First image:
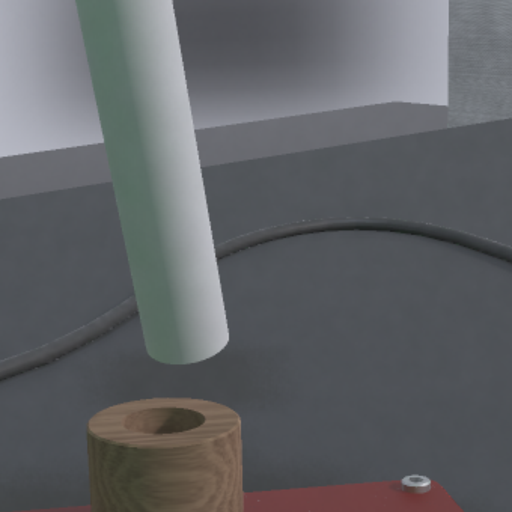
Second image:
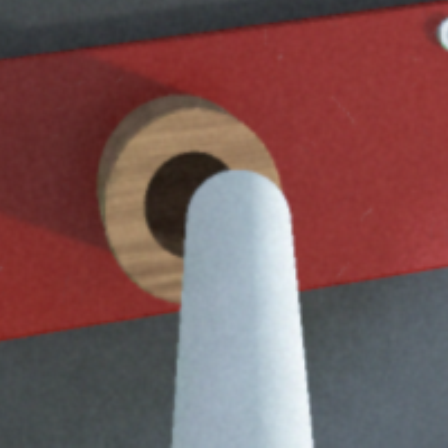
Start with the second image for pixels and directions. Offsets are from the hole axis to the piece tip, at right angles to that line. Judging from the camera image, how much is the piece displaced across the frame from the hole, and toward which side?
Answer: 4.8 mm toward the right
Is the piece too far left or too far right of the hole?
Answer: right
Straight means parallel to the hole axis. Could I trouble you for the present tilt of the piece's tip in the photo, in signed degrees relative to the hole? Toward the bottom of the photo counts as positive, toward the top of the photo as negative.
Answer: -16°
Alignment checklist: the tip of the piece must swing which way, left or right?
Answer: left
